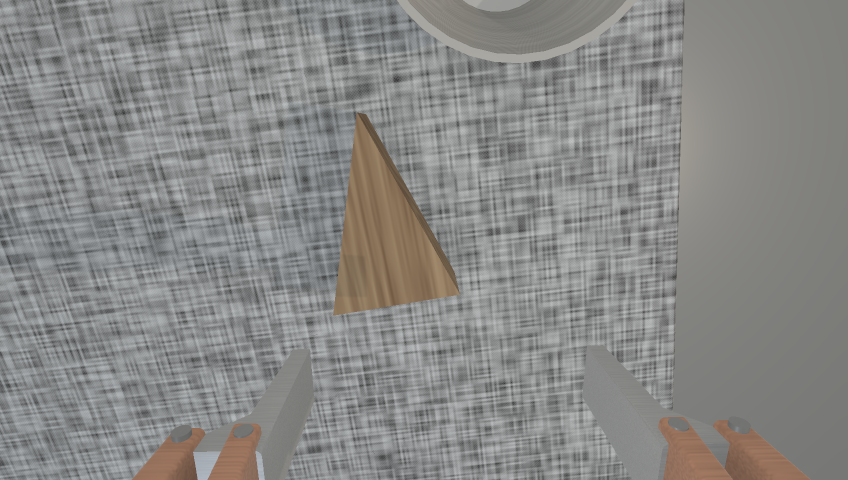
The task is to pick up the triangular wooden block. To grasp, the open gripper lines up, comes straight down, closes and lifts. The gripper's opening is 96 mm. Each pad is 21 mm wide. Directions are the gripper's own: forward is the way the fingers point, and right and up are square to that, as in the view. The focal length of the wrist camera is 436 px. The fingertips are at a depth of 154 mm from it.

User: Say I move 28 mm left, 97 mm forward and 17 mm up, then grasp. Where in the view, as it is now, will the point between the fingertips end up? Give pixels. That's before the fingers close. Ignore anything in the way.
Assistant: [387, 251]

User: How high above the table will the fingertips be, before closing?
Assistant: 24 mm

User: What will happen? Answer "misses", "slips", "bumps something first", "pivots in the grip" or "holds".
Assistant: holds
